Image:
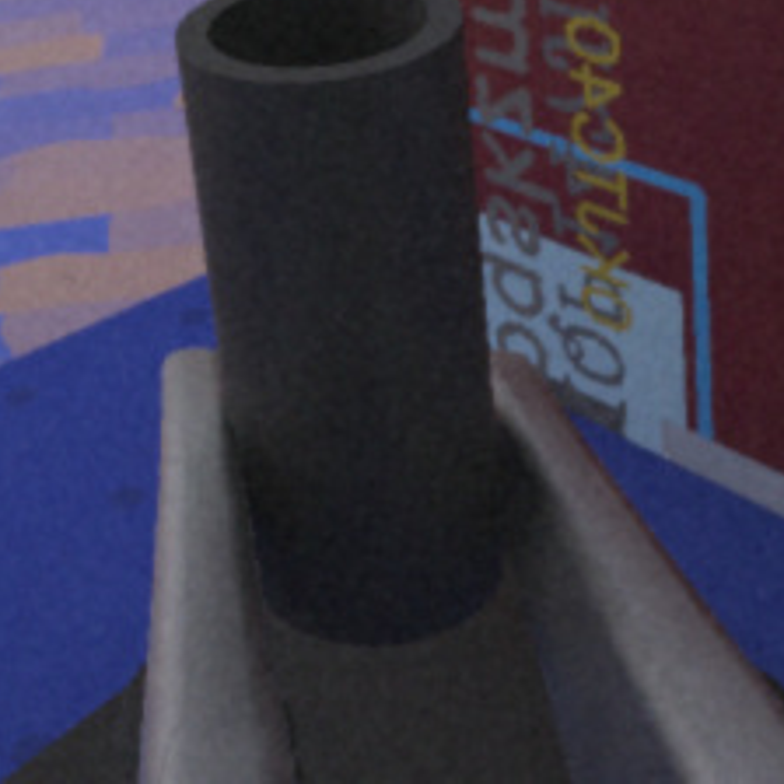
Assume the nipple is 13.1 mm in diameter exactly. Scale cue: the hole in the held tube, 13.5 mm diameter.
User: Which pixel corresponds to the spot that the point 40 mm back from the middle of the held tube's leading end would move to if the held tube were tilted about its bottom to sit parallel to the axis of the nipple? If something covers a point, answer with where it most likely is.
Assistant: (317, 22)
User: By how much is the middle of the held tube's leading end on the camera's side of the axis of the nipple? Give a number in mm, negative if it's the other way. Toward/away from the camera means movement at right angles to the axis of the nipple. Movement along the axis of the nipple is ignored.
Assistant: -1
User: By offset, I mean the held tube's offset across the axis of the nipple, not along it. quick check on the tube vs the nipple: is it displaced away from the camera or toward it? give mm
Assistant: away from the camera, 1 mm
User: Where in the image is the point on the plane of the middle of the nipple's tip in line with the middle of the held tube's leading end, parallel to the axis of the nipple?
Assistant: (387, 661)
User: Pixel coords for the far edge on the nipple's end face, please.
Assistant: (194, 642)
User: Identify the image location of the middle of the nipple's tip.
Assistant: (197, 694)
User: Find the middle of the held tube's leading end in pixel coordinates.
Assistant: (375, 557)
